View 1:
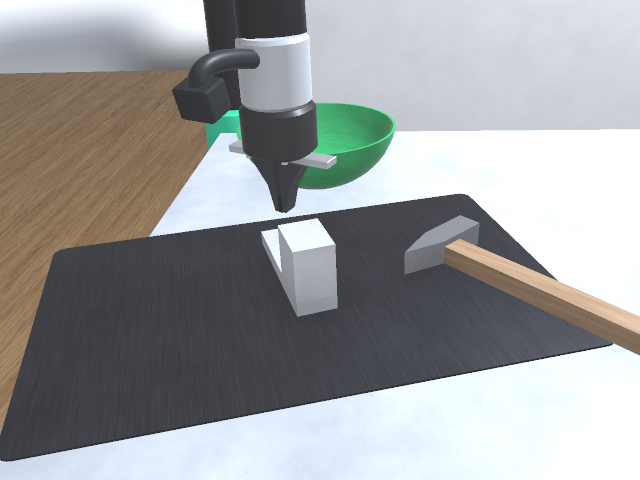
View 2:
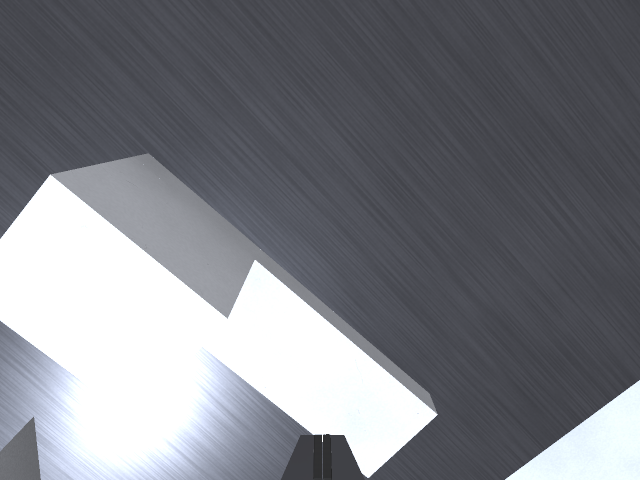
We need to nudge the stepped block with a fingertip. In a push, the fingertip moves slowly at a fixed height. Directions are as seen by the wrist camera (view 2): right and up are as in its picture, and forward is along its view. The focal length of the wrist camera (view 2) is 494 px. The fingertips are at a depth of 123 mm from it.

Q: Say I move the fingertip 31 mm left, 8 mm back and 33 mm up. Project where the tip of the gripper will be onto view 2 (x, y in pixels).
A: (190, 330)

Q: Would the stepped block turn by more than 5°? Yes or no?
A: No
